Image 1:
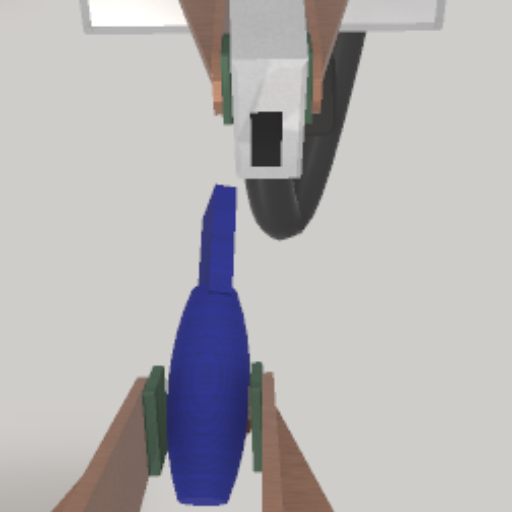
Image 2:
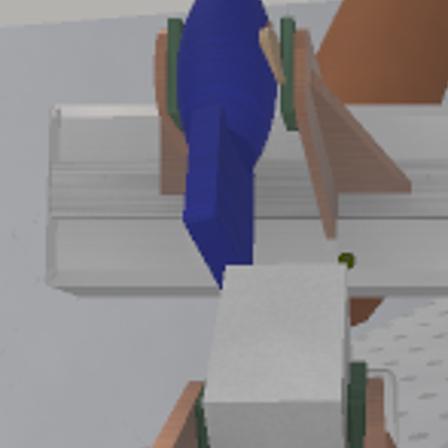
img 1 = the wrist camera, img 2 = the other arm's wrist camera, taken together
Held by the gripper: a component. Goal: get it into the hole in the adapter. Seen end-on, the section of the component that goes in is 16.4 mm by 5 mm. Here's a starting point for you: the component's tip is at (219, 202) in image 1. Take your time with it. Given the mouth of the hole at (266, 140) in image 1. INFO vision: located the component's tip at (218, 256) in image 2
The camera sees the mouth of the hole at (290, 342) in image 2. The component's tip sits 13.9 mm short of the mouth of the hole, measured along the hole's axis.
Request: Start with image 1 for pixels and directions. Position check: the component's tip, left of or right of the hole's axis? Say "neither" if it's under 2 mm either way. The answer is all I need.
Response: Left

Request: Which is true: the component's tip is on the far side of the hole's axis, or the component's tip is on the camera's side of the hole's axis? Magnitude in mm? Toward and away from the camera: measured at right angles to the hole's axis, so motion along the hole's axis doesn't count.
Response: 5.4 mm to the far side

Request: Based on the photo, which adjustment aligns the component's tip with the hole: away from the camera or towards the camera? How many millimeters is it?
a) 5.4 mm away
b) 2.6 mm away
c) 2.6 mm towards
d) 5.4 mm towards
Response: d

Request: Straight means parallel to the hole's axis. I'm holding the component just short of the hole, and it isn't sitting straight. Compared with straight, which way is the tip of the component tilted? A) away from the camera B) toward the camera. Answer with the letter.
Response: B

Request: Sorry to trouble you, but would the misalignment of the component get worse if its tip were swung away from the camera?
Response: No

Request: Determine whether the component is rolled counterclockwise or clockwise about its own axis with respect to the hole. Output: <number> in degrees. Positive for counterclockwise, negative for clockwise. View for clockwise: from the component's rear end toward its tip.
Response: -14.0

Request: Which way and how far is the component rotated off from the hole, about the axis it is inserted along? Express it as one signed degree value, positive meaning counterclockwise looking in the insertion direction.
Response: -14.0°

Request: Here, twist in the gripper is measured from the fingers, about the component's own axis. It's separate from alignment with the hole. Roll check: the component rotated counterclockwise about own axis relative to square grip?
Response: No

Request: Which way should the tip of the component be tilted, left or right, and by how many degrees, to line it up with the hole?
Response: Left, 3.1 degrees

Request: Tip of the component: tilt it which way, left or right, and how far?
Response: 3.1° to the left
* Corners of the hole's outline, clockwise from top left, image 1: (250, 112), (282, 111), (281, 166), (251, 166)
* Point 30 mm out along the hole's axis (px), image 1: (270, 245)
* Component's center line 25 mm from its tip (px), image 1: (213, 301)
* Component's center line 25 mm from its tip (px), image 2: (224, 148)
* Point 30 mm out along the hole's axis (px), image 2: (301, 221)
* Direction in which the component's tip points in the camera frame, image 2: [0.04, 0.73, -0.68]
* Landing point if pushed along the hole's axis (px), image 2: (208, 315)
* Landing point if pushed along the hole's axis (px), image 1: (219, 156)
